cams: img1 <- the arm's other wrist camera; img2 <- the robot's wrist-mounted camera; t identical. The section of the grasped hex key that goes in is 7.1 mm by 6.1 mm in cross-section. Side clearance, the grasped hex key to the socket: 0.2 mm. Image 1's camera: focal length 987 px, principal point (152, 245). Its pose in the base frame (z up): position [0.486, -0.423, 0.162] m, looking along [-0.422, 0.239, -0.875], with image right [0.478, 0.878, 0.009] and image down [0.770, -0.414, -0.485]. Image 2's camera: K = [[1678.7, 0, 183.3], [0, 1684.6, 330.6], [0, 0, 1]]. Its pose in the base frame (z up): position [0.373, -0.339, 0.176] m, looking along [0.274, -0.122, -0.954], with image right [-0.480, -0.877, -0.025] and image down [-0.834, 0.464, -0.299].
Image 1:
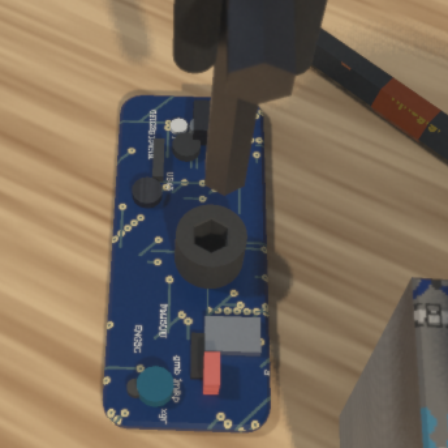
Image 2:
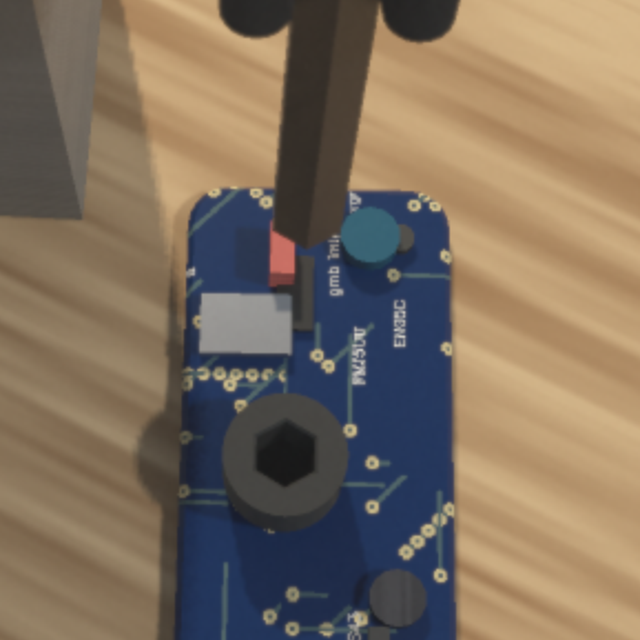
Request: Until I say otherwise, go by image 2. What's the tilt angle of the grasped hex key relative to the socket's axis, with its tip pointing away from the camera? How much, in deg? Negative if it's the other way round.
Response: -6
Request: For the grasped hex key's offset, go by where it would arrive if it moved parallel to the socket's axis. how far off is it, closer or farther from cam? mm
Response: farther, 12.5 mm
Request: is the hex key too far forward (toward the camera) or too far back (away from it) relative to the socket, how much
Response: too far back, 12.5 mm
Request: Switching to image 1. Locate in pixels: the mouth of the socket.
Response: (211, 235)
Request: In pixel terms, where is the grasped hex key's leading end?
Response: (224, 176)
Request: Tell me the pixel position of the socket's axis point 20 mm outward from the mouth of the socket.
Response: (218, 179)
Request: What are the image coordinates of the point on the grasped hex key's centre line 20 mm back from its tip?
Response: (233, 109)
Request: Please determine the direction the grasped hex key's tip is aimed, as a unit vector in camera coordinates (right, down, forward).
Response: [0.01, 0.39, 0.92]
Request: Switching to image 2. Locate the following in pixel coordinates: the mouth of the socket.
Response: (285, 453)
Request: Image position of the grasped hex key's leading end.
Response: (306, 216)
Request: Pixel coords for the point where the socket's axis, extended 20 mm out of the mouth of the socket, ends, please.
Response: (291, 408)
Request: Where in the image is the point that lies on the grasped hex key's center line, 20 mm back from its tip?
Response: (321, 102)
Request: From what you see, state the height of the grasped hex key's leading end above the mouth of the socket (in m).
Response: 0.0404
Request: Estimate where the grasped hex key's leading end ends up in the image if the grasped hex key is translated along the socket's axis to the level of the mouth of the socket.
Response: (290, 345)
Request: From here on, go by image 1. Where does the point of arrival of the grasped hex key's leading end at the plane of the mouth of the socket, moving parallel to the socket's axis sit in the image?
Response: (209, 292)
